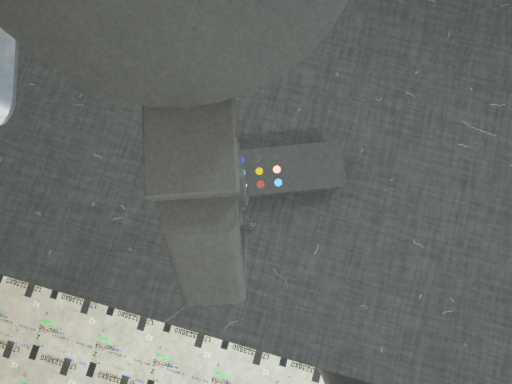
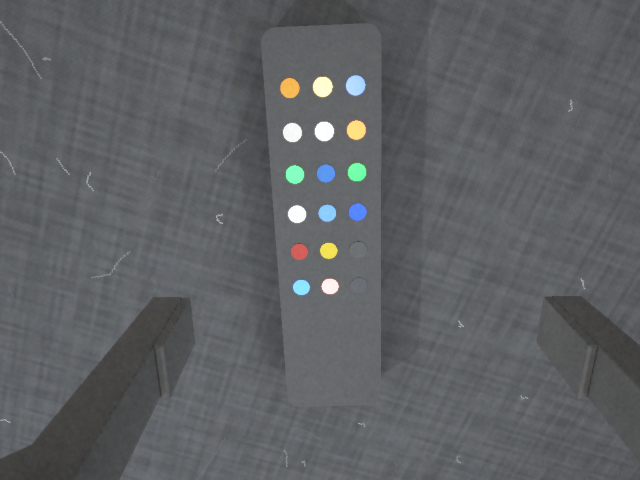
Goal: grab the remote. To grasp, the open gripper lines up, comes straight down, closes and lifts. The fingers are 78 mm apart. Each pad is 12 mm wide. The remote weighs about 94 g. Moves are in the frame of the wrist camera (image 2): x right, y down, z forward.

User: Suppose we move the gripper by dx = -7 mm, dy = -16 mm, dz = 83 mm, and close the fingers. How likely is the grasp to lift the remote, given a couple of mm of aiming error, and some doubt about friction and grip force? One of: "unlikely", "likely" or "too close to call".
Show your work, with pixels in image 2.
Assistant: Open fingertips: (229, 246) and (427, 245)
Their height above the table: 23 mm
Way in: clear.
Between the pads: nothing. They close 6 mm short of it.
Answer: unlikely
